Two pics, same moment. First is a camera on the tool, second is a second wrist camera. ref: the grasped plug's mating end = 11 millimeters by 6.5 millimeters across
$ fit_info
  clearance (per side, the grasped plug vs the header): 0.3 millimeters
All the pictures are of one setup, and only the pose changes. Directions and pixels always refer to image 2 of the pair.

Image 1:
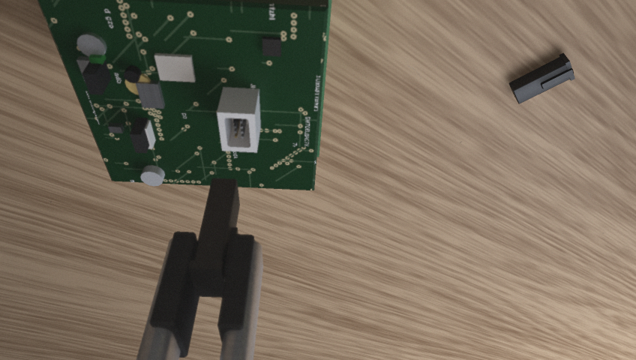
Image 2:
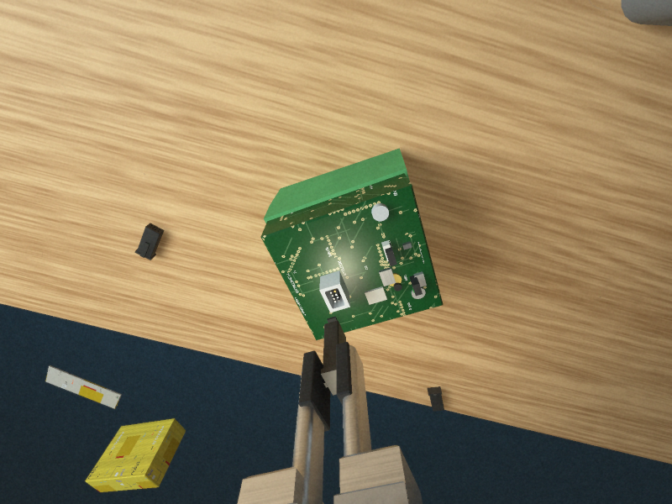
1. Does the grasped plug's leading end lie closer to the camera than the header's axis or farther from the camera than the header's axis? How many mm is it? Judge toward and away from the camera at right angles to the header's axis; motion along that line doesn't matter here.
0.0 mm
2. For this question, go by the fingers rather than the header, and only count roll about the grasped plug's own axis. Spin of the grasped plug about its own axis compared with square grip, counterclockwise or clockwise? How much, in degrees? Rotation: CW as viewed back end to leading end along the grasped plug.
0.0 degrees
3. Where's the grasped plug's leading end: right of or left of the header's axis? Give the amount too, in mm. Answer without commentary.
0.0 mm
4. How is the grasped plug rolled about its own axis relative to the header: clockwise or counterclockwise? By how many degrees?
0.0 degrees
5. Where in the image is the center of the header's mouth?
(335, 298)
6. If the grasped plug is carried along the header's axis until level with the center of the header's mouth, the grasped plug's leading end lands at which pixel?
(335, 298)
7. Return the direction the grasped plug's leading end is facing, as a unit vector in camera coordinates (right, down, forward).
[-0.01, -0.49, 0.87]

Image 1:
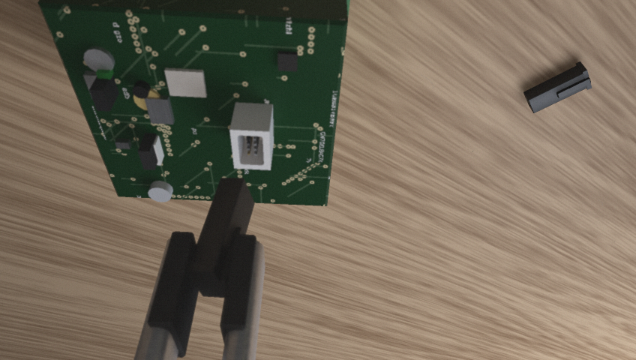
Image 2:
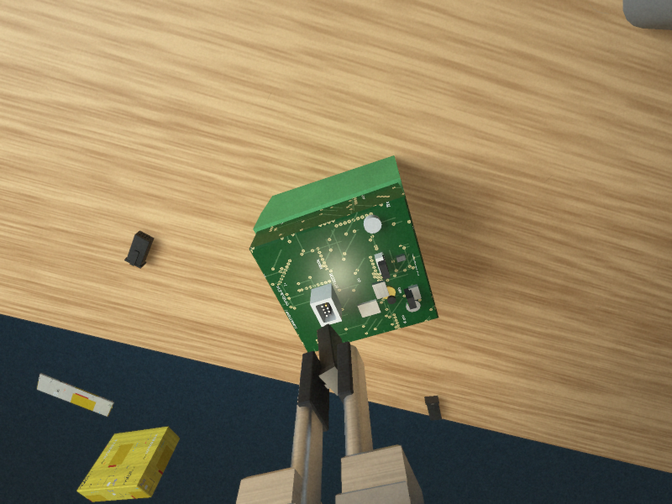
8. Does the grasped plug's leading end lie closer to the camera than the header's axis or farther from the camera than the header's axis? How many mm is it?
0.4 mm closer
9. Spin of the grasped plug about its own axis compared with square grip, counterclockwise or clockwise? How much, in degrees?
12.7 degrees counterclockwise
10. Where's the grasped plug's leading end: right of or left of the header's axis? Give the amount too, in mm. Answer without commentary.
1.6 mm right
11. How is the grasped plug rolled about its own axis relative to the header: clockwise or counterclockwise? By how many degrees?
12.5 degrees counterclockwise
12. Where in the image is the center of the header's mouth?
(326, 312)
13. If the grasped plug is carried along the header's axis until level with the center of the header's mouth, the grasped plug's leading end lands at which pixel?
(329, 312)
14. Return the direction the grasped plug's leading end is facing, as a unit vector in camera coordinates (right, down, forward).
[-0.11, -0.40, 0.91]
